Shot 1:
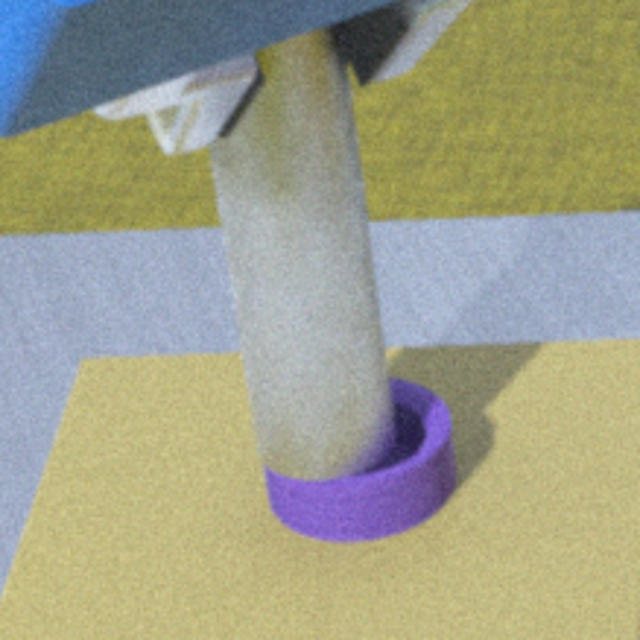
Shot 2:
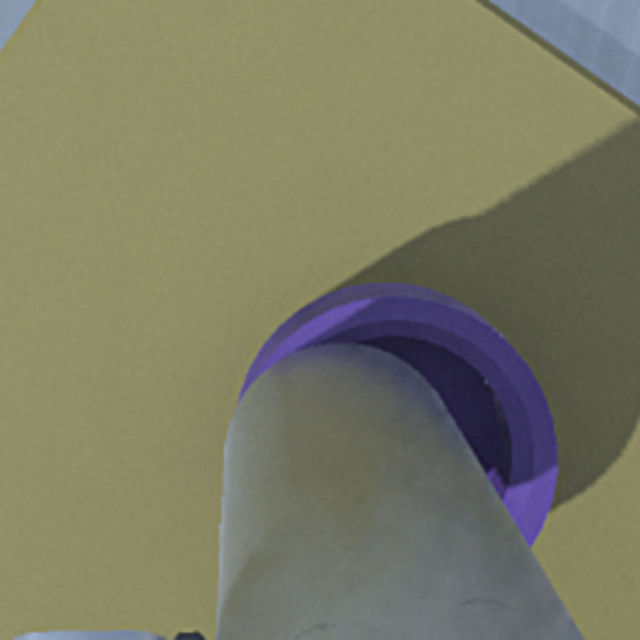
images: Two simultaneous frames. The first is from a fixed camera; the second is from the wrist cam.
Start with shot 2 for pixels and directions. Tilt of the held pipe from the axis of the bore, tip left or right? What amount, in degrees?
0 deg
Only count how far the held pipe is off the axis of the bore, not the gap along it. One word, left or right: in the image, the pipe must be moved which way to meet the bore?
right
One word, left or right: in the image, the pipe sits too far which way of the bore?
left
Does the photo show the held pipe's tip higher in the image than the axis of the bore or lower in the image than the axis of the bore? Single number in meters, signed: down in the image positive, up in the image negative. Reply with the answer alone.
0.0001
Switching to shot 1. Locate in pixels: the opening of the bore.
(355, 429)
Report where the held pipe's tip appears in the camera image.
(326, 440)
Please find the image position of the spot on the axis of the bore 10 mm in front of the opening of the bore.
(347, 377)
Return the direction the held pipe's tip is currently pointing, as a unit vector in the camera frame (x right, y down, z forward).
[0.07, 0.85, 0.52]
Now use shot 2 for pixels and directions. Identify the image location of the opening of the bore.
(395, 458)
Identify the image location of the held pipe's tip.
(341, 459)
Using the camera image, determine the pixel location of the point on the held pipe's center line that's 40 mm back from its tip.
(373, 586)
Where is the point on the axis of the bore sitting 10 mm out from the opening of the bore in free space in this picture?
(405, 483)
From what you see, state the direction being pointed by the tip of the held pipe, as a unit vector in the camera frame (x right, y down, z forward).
[0.01, 0.01, 1.00]
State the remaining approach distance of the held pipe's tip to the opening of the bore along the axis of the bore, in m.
0.0001 m
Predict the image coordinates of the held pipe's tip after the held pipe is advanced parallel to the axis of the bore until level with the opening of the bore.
(340, 459)
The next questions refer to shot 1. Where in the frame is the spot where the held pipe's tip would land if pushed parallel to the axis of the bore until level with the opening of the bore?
(326, 441)
